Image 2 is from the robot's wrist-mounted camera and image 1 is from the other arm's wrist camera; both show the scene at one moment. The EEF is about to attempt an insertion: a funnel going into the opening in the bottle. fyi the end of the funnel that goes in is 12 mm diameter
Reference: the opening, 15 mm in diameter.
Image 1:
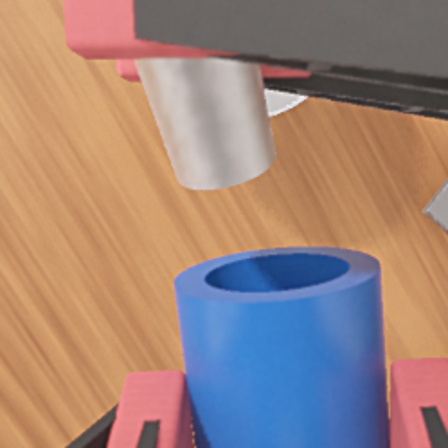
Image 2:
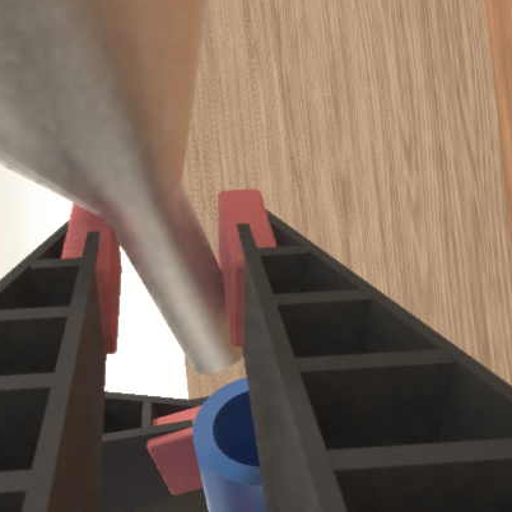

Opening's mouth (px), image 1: (277, 271)
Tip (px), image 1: (226, 165)
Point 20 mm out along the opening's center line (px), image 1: (258, 68)
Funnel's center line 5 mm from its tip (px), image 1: (212, 115)
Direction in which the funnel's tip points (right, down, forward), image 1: [0.21, 0.81, 0.55]
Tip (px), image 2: (220, 351)
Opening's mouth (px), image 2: (261, 424)
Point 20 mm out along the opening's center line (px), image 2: (245, 317)
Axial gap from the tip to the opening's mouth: 11.7 mm
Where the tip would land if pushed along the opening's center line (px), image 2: (231, 410)
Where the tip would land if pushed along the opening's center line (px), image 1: (239, 285)
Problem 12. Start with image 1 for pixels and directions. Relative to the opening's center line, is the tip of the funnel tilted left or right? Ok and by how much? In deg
8° right
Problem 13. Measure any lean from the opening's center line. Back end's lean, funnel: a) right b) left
b
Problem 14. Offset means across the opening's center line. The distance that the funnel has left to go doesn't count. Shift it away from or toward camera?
Away
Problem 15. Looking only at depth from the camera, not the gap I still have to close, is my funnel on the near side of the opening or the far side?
It's on the near side.
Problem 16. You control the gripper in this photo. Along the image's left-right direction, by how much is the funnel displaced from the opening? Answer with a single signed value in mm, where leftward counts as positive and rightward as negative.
+3.9 mm
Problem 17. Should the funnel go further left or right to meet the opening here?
right
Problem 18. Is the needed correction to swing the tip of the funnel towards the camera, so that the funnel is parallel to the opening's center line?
Yes
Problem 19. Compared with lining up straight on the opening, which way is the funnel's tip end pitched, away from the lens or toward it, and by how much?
Away from the lens, 15°
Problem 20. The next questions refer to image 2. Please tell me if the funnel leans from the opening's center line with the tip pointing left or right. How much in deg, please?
15° right
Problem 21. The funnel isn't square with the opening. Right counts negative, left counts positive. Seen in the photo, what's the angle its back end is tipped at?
15°
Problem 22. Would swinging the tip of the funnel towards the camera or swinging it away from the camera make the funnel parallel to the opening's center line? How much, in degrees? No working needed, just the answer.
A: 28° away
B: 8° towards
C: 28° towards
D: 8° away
D
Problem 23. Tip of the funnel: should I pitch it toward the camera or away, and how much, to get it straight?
Away, 8°
